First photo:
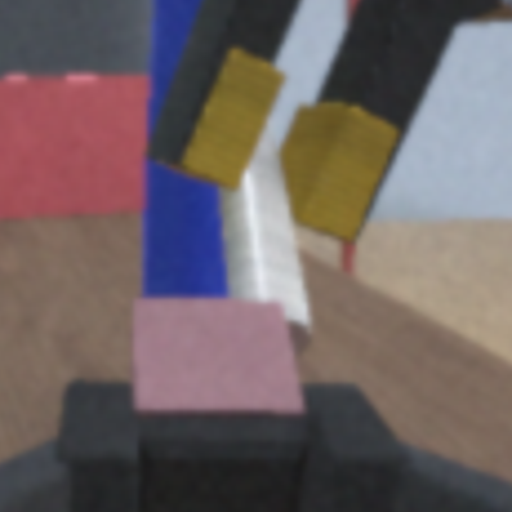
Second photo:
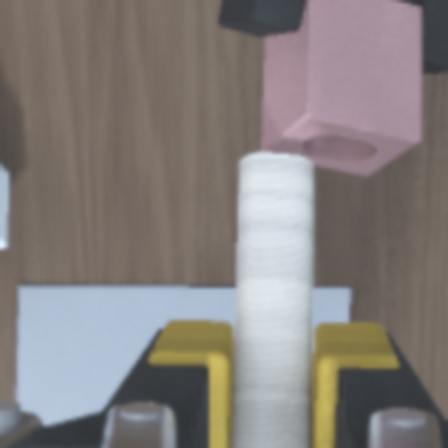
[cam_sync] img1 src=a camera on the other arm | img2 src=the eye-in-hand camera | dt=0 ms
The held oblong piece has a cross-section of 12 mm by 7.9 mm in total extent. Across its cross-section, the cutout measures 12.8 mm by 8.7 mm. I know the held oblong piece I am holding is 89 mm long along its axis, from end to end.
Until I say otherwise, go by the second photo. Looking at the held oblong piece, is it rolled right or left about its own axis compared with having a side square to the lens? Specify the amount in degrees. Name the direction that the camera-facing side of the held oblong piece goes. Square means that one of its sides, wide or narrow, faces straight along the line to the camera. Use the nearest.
Right, 9.2 deg
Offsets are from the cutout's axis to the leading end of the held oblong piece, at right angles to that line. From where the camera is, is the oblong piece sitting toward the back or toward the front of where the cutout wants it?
front
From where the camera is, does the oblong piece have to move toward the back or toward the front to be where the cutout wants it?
back
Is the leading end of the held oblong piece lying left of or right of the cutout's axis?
Left
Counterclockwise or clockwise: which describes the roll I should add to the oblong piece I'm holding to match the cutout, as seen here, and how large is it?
Clockwise, 16.3°.
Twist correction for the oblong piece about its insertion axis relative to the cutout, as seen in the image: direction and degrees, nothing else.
clockwise 16.3°
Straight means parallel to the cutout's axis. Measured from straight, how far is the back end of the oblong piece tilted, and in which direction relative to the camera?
3.9°, toward the camera
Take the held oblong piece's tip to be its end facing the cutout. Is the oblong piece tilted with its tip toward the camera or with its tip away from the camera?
It's tilted 3.9° with its tip away from the camera.
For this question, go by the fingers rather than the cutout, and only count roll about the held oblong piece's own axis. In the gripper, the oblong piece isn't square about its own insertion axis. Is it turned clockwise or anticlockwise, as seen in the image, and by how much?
clockwise, 9.2°
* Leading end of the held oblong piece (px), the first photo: (272, 336)
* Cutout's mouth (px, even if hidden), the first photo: (204, 344)
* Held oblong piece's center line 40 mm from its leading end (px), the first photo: (251, 187)
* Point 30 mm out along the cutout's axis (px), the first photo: (192, 234)
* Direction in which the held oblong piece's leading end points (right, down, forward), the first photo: [-0.02, 0.69, -0.72]
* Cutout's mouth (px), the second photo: (339, 148)
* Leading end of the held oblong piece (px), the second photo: (276, 165)
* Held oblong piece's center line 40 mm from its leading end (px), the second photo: (272, 407)
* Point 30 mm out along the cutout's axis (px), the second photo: (335, 326)
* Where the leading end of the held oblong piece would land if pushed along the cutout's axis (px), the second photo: (277, 139)
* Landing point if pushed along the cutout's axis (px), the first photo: (275, 354)
